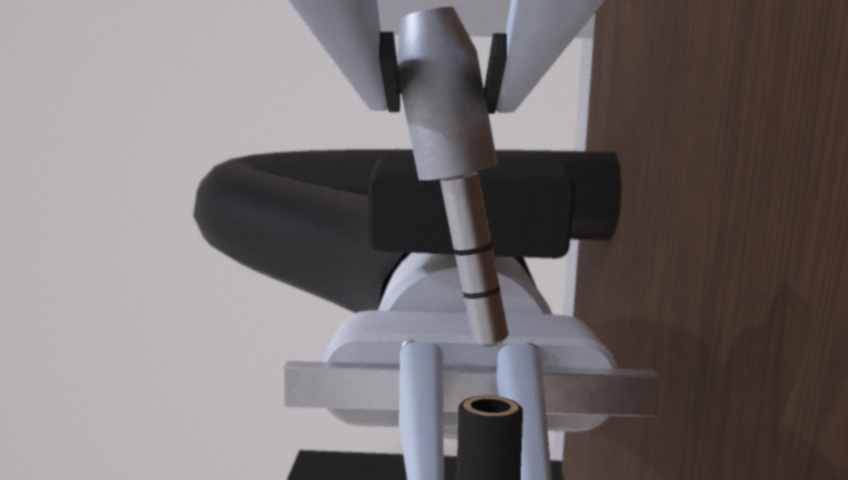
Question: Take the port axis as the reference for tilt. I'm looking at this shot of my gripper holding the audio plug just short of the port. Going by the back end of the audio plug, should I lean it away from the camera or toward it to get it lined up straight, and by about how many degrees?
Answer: Away from the camera, 6°
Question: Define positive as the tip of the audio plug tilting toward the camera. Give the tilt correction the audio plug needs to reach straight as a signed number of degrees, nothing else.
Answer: 6
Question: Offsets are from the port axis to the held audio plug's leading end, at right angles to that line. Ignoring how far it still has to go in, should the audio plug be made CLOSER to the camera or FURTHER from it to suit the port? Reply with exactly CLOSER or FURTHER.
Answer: CLOSER
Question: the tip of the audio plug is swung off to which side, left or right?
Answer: right
